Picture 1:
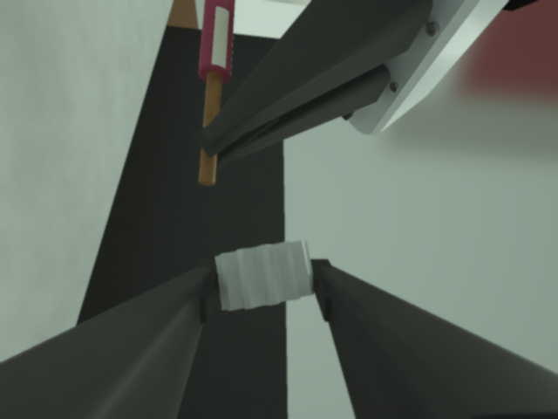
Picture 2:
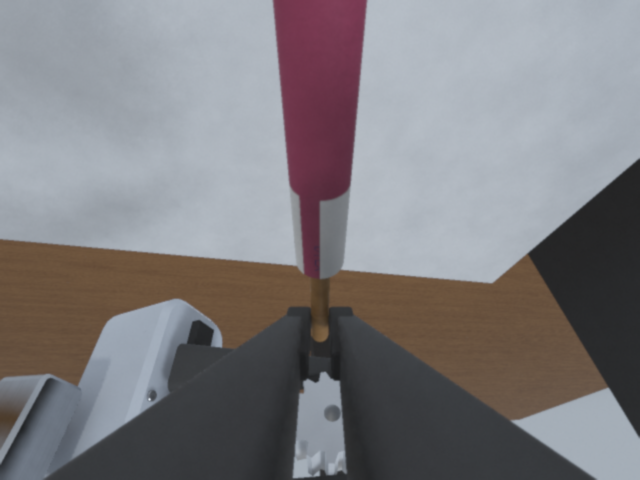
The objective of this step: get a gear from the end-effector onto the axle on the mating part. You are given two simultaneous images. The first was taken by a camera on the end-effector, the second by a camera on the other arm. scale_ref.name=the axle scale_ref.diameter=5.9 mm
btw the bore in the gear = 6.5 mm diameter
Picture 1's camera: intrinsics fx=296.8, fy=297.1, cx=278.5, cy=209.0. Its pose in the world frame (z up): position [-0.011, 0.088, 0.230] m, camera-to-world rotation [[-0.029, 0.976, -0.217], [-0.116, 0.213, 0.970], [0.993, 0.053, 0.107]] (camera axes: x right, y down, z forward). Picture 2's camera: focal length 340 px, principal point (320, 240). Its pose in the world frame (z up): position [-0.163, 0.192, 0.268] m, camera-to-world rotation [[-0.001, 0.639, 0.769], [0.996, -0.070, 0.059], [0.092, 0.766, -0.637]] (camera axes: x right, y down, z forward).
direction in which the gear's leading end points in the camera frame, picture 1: [-0.17, -0.97, 0.20]
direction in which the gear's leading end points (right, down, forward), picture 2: [-0.01, -0.78, -0.63]
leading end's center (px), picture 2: (332, 412)
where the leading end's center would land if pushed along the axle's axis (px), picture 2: (334, 394)
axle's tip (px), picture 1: (206, 183)
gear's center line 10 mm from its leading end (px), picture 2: (332, 424)
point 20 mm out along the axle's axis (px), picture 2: (320, 355)
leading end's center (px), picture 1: (261, 249)
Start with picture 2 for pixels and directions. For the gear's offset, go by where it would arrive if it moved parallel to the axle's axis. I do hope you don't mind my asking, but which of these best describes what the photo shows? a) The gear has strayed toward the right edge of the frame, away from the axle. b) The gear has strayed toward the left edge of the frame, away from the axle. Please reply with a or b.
a
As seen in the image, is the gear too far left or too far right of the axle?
Too far right
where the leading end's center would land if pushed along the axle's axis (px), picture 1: (263, 188)
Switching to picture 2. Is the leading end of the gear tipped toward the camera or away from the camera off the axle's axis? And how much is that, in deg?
11° away
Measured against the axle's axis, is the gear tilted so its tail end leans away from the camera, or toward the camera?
toward
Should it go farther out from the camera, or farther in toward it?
Farther out from the camera, 21 mm.
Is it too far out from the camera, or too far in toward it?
Too far in toward the camera, 21 mm.
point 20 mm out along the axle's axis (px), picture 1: (202, 236)
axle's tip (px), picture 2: (320, 334)
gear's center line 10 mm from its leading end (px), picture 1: (266, 276)
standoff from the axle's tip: 24 mm
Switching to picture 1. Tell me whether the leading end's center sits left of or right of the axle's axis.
right
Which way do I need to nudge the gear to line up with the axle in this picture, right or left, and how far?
Left, 21 mm
